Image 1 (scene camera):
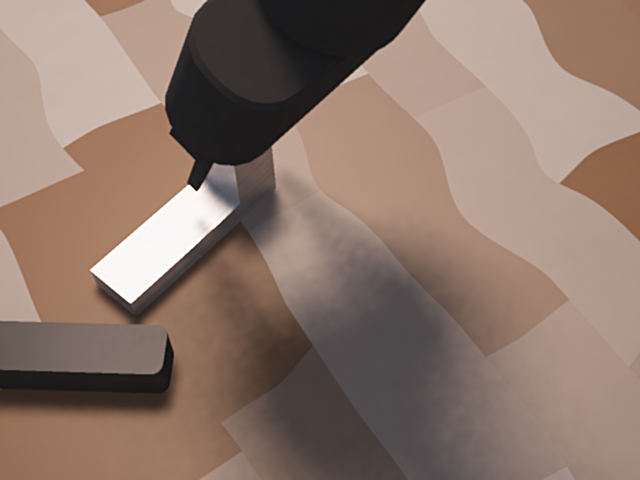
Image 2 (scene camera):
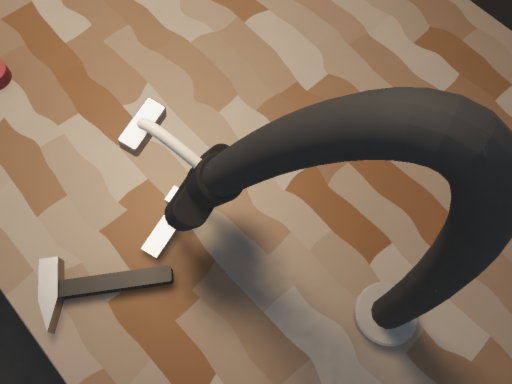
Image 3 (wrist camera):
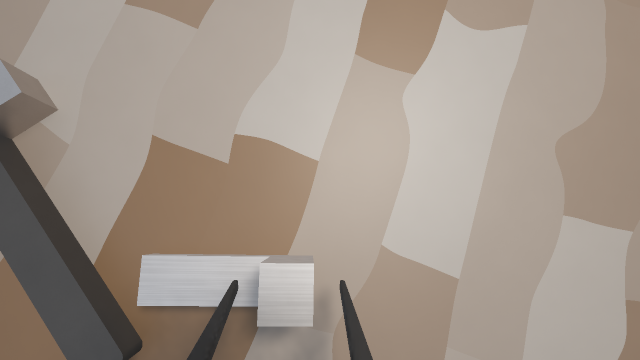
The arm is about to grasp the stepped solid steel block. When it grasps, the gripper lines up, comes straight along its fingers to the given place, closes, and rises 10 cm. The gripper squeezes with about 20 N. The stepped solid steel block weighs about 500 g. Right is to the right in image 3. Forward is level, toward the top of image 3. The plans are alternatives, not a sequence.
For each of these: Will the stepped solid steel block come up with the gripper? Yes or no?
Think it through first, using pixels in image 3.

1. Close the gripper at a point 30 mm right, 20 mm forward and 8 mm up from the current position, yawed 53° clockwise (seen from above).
Open fingertips: [316, 205] and [378, 290]
Their height above the table: 39 mm
Way in: clear.
Between the pads: nothing. They close 9 mm to the side of it.
Answer: No

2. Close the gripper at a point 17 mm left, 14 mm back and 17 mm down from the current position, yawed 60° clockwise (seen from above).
Open fingertips: [239, 263] and [283, 348]
Their height above the table: 13 mm
Way in: a finger hits the stepped solid steel block at [234, 264].
Answer: No

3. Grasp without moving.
Open fingertips: [238, 284] and [339, 284]
Their height above the table: 30 mm
Way in: clear.
The fingers overlap it by 25 mm from their tips.
Width at the pads: 25 mm
Once gripped, the pads press on it head-on.
Weight: about 500 g
Center of mass: [252, 282]
The pads can hold that.
Answer: Yes

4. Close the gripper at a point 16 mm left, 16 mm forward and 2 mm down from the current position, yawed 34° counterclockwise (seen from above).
Open fingertips: [217, 282] and [301, 225]
Their height above the table: 28 mm
Way in: clear.
The fingers overlap it by 27 mm from their tips.
They meet a corner or a slope.
That's too steep for friction to hold.
Answer: No

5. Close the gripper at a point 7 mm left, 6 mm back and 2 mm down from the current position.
Open fingertips: [224, 295] and [325, 295]
Their height above the table: 28 mm
Way in: clear.
The fingers overlap it by 25 mm from their tips.
Width at the pads: 25 mm
Once gripped, the pads press on it head-on.
Weight: about 500 g
Center of mass: [252, 282]
The pads can hold that.
Answer: Yes
